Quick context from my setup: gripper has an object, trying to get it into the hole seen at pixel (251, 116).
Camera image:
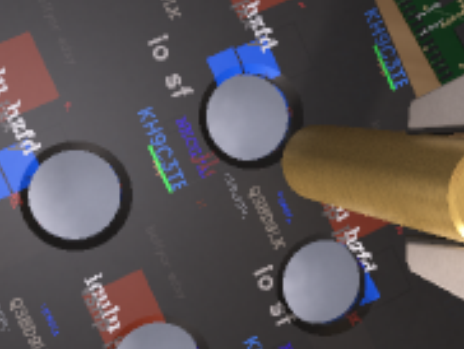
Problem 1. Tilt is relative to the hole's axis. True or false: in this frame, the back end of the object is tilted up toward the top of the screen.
False
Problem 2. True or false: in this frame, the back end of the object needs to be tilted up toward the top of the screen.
True
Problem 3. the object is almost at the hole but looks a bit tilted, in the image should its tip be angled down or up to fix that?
its tip should be angled down.
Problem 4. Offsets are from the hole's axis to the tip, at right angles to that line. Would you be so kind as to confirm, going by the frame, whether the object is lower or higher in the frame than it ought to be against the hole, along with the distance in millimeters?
Lower, 9.5 mm
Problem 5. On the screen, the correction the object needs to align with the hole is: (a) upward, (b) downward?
(a) upward
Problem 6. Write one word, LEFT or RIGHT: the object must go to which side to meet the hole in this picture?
LEFT
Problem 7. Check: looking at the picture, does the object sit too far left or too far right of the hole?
Too far right
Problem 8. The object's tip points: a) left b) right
a
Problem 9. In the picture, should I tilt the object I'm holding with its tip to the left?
No
